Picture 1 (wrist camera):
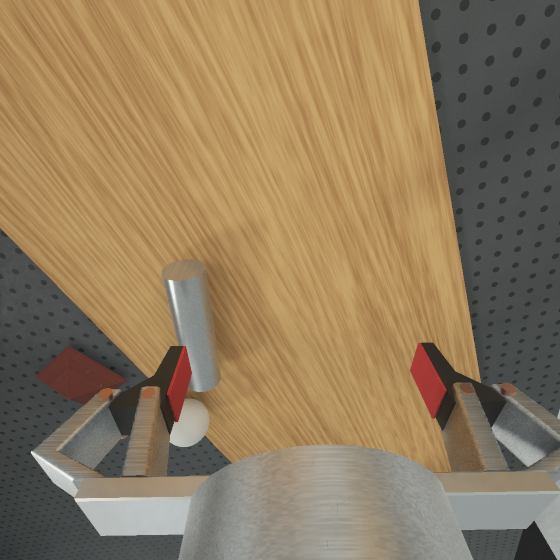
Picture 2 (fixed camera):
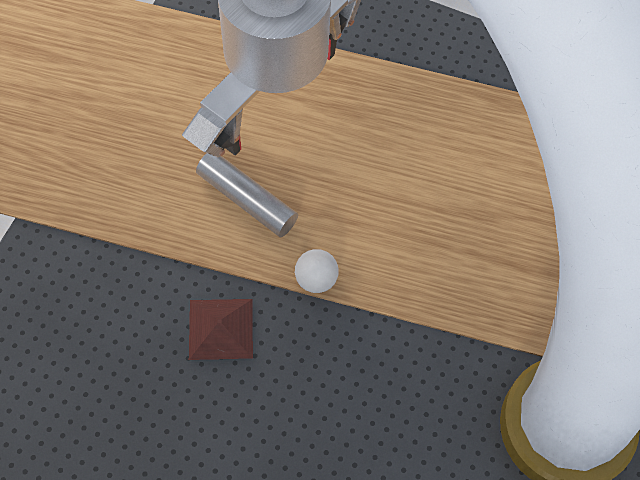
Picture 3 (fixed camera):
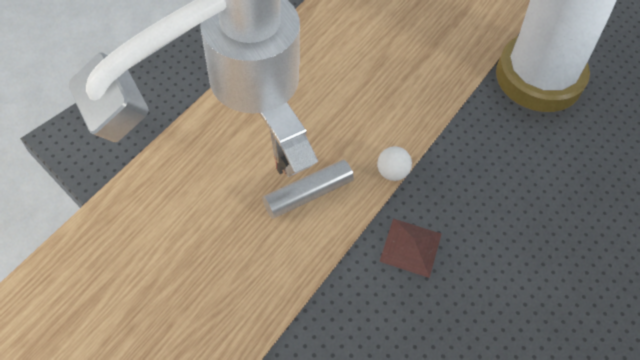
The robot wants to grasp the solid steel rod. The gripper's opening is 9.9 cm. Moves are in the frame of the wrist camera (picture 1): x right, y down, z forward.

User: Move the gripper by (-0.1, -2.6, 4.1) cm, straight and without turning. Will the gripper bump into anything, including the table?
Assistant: Yes.

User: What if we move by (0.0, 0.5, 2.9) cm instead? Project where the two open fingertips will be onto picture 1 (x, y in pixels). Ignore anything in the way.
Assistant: (204, 354) and (390, 352)

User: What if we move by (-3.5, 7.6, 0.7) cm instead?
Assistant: (119, 519) and (332, 516)

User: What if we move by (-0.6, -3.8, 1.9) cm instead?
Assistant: (187, 275) and (385, 272)

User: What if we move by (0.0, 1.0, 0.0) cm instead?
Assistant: (189, 382) and (413, 379)
